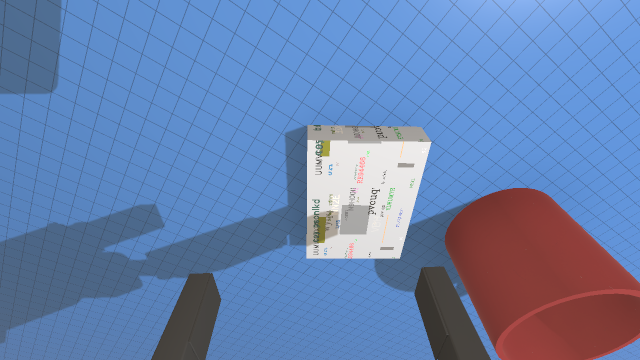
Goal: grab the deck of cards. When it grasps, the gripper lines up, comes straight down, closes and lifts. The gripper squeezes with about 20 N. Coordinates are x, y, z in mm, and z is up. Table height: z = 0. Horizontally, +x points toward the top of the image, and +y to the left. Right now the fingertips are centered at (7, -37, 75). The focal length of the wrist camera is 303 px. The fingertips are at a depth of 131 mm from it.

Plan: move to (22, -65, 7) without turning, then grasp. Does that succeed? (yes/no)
yes

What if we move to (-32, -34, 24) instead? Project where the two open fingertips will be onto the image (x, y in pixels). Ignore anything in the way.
(243, 256) and (378, 252)
